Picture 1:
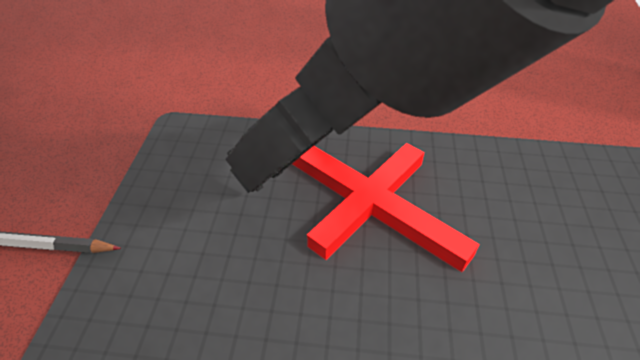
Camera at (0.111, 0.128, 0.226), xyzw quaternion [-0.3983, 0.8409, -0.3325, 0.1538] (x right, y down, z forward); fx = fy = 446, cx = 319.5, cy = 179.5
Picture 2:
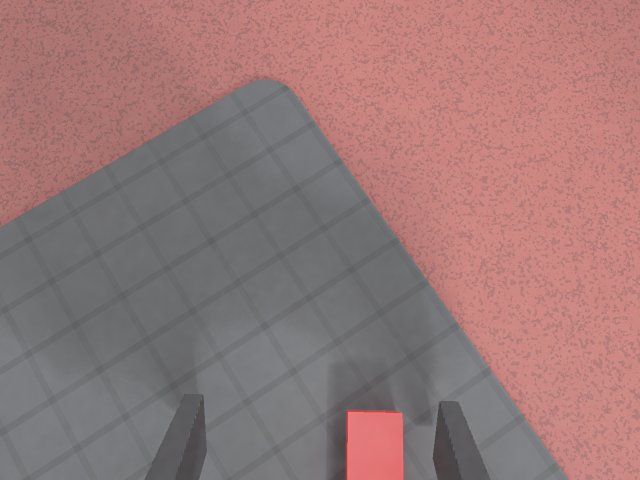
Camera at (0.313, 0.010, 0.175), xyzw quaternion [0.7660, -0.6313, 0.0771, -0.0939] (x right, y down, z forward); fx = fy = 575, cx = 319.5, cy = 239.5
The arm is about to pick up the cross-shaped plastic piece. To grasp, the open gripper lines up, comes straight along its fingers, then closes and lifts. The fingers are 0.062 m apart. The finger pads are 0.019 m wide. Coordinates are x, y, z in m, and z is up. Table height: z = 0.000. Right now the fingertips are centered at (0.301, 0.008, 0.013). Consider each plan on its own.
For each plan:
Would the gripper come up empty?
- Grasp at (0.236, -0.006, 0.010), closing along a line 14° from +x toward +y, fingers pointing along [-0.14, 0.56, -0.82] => Yes.
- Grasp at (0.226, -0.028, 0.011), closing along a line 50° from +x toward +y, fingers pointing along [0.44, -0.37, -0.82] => Yes.
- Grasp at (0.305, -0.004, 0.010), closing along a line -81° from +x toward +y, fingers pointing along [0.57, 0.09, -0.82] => No.
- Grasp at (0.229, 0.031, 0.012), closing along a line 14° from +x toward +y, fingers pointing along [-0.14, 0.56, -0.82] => No.
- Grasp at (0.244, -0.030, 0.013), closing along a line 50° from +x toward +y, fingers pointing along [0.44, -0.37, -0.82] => Yes.
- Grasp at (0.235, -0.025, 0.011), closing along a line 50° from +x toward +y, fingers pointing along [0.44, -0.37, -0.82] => Yes.
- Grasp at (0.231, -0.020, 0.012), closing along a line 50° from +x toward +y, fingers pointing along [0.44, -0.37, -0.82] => Yes.
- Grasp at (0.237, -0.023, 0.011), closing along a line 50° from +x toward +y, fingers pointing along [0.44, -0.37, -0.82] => Yes.
